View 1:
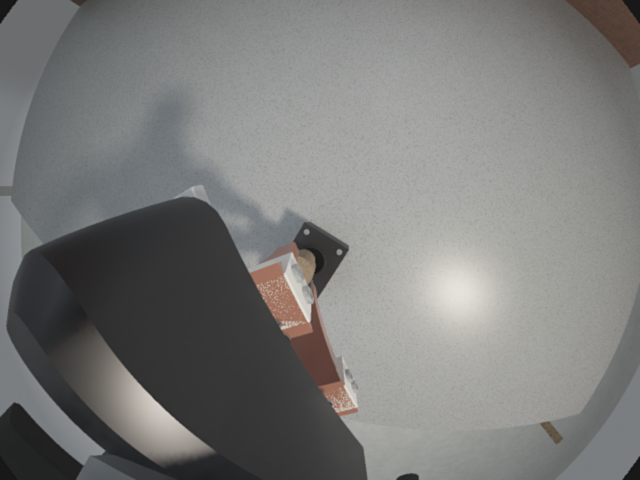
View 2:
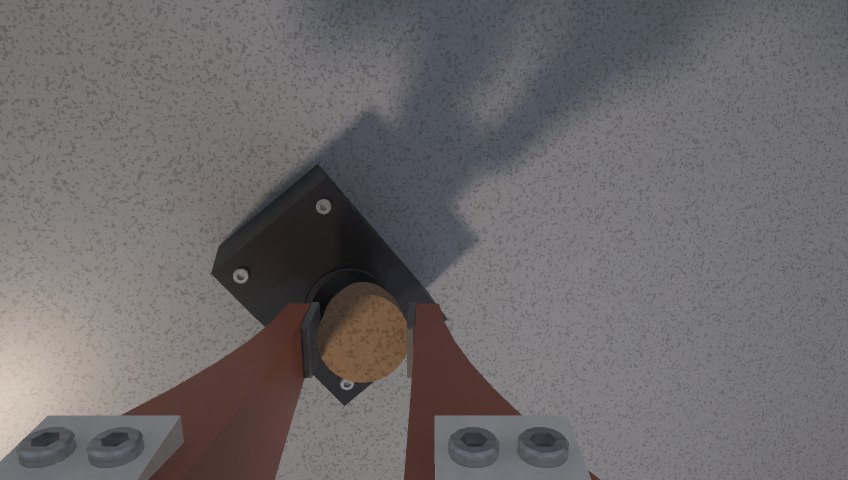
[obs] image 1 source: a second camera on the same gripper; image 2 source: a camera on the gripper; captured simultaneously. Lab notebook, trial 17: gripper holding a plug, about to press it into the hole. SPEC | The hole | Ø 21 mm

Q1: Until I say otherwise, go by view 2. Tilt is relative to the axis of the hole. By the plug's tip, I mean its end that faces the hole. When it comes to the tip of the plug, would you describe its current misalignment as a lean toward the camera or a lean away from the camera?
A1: Away
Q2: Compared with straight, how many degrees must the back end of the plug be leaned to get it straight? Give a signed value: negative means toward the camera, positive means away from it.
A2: +7°
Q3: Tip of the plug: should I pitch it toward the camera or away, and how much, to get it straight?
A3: Toward, 7°
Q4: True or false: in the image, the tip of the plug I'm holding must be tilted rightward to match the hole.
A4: False
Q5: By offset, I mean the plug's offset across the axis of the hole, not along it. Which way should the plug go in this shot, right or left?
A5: It should go left.
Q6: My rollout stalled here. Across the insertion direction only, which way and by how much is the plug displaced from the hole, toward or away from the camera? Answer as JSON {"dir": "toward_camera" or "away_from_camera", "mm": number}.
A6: {"dir": "toward_camera", "mm": 1.3}
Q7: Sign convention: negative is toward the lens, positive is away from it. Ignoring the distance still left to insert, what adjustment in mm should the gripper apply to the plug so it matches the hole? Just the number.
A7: 1.3
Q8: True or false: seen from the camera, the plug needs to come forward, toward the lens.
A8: False
